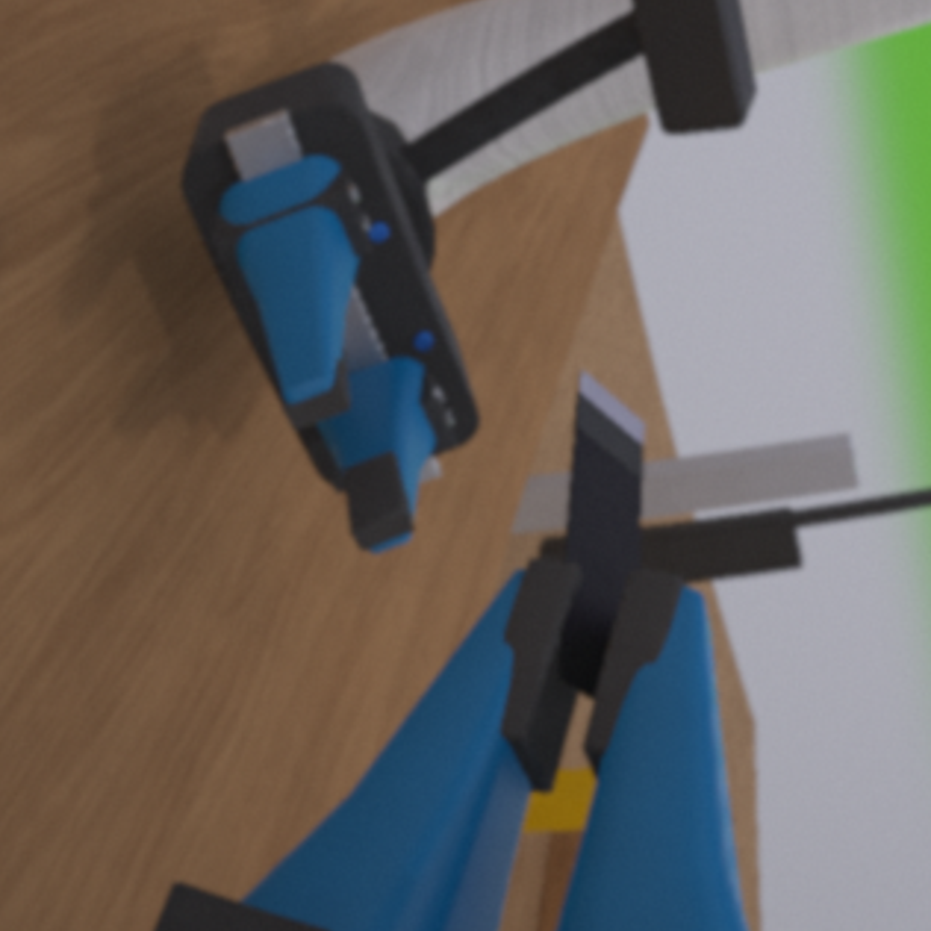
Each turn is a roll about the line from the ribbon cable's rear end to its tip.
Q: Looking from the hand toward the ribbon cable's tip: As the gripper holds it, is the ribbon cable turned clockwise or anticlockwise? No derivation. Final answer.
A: Anticlockwise
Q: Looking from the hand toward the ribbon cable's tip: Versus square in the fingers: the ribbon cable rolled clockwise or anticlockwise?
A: Anticlockwise
